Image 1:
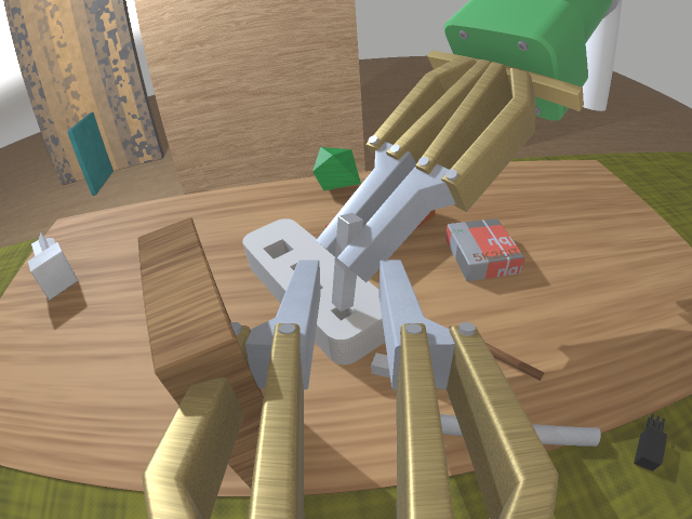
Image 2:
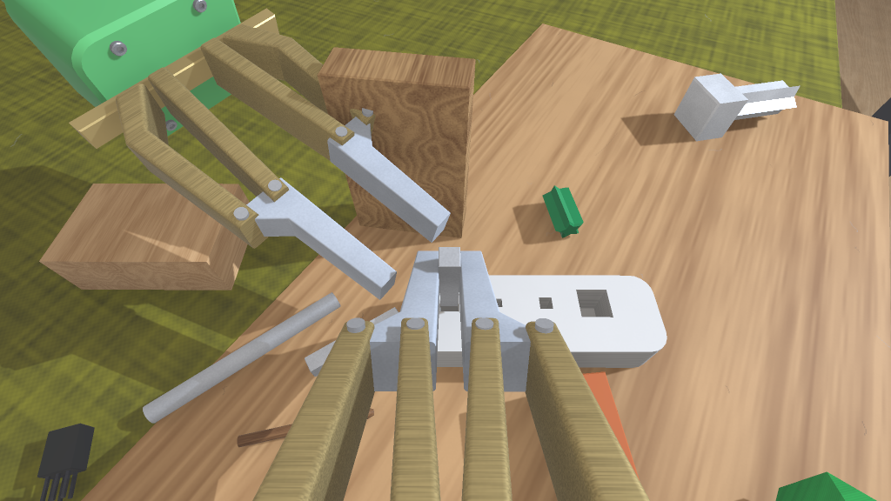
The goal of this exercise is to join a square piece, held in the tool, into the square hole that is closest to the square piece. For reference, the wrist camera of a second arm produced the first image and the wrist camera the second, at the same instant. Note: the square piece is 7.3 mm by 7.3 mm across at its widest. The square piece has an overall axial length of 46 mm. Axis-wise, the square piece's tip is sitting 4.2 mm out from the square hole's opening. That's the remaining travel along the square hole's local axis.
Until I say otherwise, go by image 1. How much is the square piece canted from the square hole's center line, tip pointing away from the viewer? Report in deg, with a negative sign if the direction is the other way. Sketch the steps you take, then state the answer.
If it were straight, the square piece would be seen about 44° from end-on
It's seen about 50° from end-on
Its tail end leans 50 - 44 = 6° away from the viewer, so its tip points toward the viewer
=> -6

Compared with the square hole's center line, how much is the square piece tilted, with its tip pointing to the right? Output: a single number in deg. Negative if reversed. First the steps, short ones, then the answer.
Tip at (342, 304)
30 mm back along its center line: (347, 251)
If it were straight, that would be at (336, 255)
The difference has a component of 11.2 px to the right
At about 2.37 px/mm, that's 11.2 / 2.37 = 4.7 mm
Its tail end leans asin(4.7 / 30) = 9° that way, so its tip points to the left
=> -9

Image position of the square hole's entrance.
(342, 311)

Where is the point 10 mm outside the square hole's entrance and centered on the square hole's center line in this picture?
(341, 296)

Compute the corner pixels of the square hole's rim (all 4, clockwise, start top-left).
(331, 310), (344, 302), (354, 311), (341, 320)

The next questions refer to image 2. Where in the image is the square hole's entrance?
(449, 302)

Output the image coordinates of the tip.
(449, 298)

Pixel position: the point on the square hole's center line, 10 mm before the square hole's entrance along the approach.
(449, 291)

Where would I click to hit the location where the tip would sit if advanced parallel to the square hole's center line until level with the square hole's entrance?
(449, 302)

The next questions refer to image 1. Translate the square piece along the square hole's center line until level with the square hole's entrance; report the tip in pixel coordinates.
(343, 311)

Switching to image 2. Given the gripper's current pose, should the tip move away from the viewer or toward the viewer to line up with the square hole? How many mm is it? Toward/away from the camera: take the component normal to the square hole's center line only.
away, 0.1 mm
